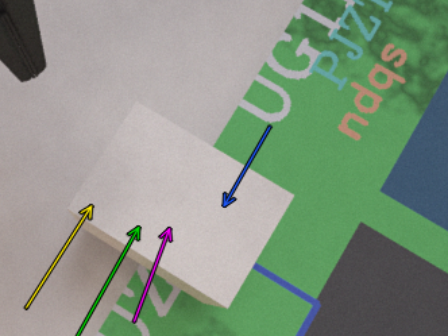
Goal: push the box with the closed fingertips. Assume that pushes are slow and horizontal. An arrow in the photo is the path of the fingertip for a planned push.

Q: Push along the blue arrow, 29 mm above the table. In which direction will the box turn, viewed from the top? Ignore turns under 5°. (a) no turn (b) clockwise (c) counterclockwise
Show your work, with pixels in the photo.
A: The push goes from (269, 126) to (224, 205).
In the photo, it goes mostly down.
The center of mass is at (173, 213).
The push's line passes right of the center of mass.
Pushing down, right of the center of mass, turns it clockwise.
Answer: b
